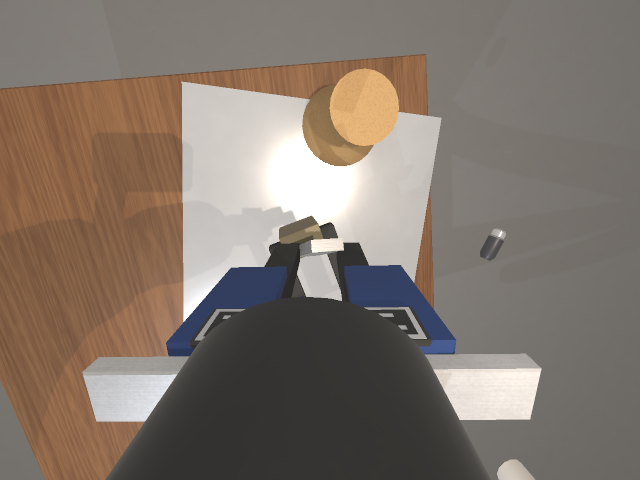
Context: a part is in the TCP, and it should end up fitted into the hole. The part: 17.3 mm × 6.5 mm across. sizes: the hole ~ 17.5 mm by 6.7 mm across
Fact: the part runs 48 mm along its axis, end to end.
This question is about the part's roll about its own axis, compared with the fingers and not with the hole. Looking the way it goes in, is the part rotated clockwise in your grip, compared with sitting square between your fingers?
No

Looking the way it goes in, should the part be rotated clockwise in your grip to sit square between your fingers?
Yes

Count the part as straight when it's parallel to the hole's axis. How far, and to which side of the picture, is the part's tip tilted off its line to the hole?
9° to the left

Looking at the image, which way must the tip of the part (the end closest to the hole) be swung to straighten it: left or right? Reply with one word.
right

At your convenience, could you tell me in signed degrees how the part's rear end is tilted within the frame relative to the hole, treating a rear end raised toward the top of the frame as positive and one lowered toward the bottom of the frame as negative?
+19°

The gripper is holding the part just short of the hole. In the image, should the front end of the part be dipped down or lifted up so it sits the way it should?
up

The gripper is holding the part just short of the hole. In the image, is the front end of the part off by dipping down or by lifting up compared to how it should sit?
down

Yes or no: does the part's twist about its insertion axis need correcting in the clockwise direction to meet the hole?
No

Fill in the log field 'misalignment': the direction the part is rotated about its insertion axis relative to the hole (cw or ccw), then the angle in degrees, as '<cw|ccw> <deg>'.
cw 19

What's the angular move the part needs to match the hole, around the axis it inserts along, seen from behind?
19 degrees counterclockwise
